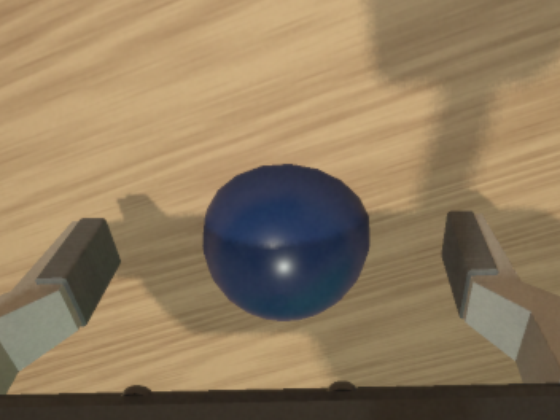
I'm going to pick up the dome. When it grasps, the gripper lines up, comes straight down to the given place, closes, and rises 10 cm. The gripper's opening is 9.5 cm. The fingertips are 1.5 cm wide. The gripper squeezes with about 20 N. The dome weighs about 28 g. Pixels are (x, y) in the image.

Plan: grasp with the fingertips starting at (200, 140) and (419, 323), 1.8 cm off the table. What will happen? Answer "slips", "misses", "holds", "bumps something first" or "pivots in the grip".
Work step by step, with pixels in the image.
Way in: clear.
The fingers overlap it by 0.8 cm from their tips.
They meet a corner or a slope.
That's too steep for friction to hold.
Answer: slips
